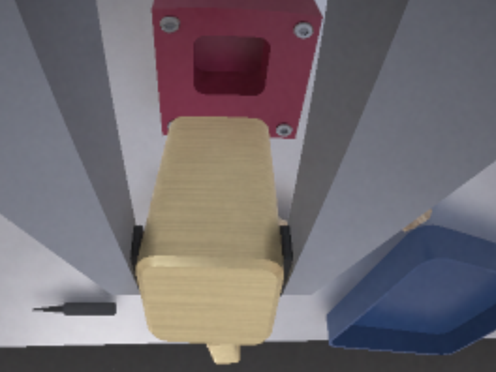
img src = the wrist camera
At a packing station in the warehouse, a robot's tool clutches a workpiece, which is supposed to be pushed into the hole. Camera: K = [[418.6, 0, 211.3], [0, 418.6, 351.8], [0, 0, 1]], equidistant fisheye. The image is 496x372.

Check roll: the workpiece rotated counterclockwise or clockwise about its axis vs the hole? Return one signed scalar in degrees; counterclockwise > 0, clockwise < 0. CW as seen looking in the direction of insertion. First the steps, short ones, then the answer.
Across its tip, its midline runs from [176, 154] to [261, 157]
Matched to the hole, that would run from [176, 154] to [261, 158]
So it's rolled about 1° counterclockwise
Final answer: 1

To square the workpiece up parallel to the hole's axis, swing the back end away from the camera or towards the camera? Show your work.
If it were straight, the workpiece would be seen about 43° from end-on
It's seen about 32° from end-on
Its back end leans 43 - 32 = 11° towards the camera, so its tip points away from the camera
Final answer: away

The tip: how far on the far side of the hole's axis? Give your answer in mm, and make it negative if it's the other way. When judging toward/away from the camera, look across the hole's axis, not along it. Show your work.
Tip at [218, 155], hole at [230, 66]
Gap along the axis ≈ 47.5 mm
Pushed straight in, it lands at [217, 63]
Its miss has a component of 3.2 px towards the camera
Scale that way ≈ 2.38 px/mm
Offset = 3.2 / 2.38 = 1.3 mm
Final answer: -1.3

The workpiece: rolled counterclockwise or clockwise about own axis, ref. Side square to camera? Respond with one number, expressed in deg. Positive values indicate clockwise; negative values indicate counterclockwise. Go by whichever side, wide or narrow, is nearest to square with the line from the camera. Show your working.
Across its tip, its midline runs from [176, 154] to [261, 157]
Square to the camera, that would run from [176, 153] to [260, 158]
So it's rolled about 2° counterclockwise
Final answer: -2
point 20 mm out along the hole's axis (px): [232, 99]
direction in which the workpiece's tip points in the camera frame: [0.04, -0.85, 0.52]
